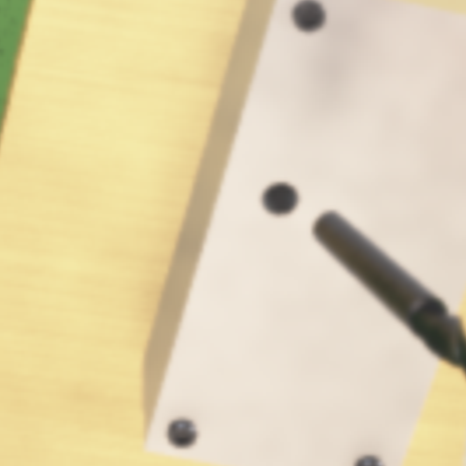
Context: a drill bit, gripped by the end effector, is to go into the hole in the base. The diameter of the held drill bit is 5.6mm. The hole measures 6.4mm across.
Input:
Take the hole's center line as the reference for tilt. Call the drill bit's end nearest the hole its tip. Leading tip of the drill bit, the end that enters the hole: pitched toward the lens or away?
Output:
Away

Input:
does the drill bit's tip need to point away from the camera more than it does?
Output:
no

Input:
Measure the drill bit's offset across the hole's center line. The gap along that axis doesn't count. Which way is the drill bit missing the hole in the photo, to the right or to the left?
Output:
It's missing it to the right.

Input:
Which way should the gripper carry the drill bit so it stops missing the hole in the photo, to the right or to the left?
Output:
It should carry it to the left.

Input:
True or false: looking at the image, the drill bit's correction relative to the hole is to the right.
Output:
False

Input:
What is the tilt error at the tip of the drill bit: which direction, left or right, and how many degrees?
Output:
Left, 15°

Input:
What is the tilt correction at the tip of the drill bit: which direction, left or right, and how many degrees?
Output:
Right, 15°

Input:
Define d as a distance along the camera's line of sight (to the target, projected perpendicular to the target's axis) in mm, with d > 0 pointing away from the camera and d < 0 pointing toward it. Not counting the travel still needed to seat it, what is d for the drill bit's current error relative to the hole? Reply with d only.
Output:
-5.5
